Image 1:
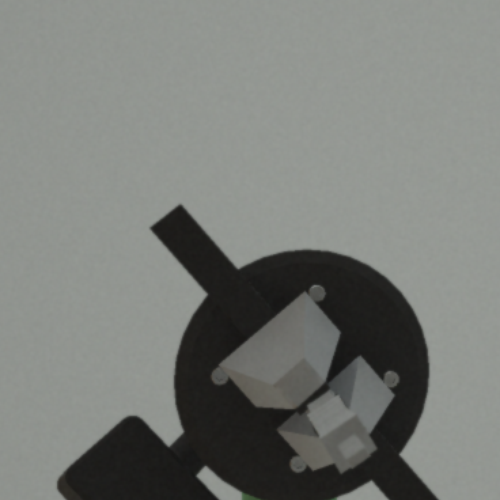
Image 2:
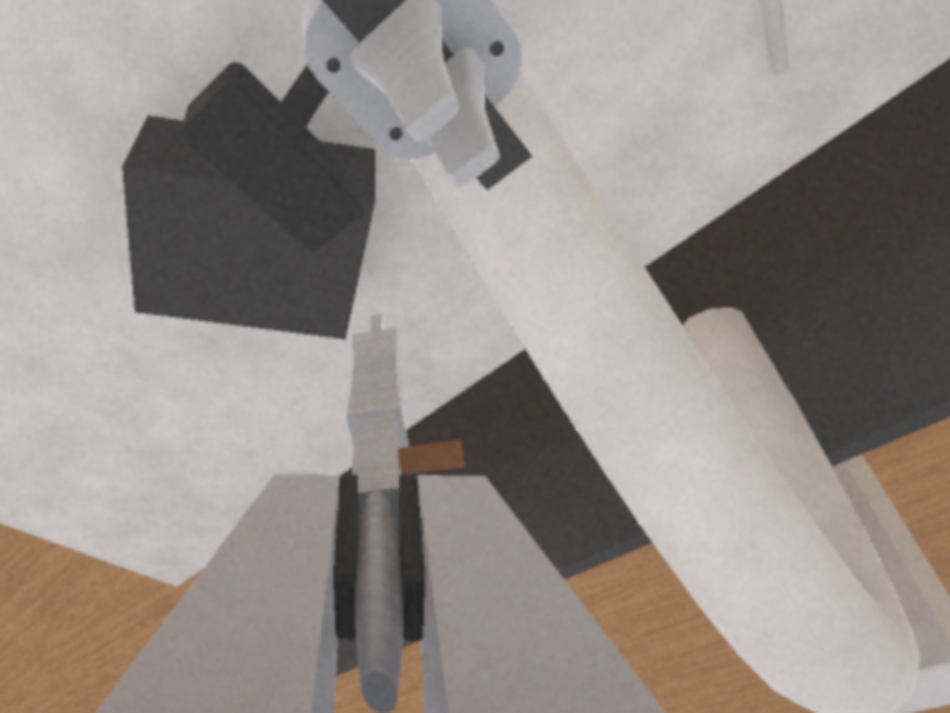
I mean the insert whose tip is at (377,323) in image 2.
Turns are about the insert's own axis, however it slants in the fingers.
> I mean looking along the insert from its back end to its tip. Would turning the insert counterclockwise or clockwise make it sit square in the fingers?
Clockwise

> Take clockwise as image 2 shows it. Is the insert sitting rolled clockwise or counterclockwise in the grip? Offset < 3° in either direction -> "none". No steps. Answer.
Counterclockwise

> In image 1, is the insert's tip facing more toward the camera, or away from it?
Toward

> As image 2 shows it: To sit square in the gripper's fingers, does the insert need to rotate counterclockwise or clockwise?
Clockwise
